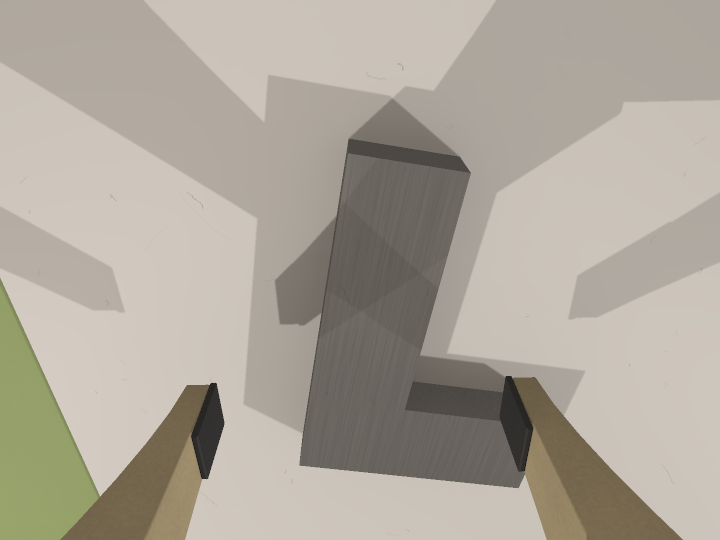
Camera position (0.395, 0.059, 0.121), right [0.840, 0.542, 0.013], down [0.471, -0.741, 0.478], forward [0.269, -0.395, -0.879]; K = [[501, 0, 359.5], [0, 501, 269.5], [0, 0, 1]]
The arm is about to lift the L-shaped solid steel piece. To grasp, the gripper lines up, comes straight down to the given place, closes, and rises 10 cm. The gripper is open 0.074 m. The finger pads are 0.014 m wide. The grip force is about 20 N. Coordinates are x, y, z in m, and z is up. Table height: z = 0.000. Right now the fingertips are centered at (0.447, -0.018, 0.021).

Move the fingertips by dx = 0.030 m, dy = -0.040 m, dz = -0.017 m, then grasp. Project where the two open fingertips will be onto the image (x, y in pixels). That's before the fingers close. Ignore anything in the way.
(261, 476) and (477, 470)

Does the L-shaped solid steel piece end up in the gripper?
No.
